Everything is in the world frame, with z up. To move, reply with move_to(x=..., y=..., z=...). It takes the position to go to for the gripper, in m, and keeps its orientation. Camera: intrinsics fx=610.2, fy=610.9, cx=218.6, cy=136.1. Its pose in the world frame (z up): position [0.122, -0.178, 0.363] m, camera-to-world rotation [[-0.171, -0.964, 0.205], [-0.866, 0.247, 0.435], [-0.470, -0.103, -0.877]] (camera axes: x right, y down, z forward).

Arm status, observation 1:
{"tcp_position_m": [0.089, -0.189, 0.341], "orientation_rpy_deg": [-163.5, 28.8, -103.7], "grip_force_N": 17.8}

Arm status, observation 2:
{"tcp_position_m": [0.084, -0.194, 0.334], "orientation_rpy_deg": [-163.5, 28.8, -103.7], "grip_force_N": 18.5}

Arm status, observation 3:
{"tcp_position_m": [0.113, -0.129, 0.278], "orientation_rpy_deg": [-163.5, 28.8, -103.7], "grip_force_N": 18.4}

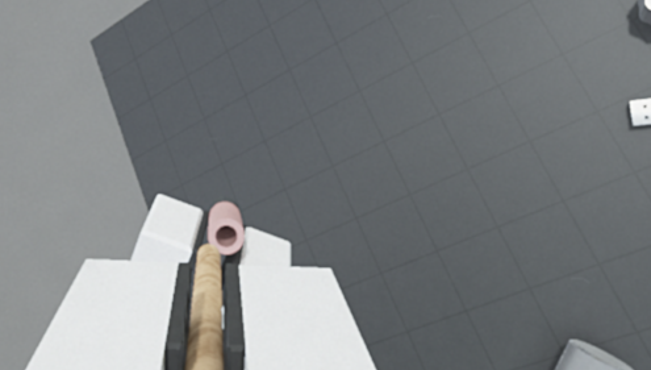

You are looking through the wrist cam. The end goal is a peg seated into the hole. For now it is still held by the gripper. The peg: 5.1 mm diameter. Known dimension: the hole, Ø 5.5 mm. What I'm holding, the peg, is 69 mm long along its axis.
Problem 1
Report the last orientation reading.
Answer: [-163.5, 28.8, -103.7]
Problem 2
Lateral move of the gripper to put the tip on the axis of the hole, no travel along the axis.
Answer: move_to(x=0.114, y=-0.133, z=0.276)
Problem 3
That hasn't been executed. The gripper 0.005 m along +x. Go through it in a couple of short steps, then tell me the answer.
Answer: Now at [0.113, -0.129, 0.278]
Move by [0.005, 0.000, 0.000]
x: 0.113 + 0.005 = 0.118
y: -0.129 + 0.000 = -0.129
z: 0.278 + 0.000 = 0.278
So: move_to(x=0.118, y=-0.129, z=0.278)
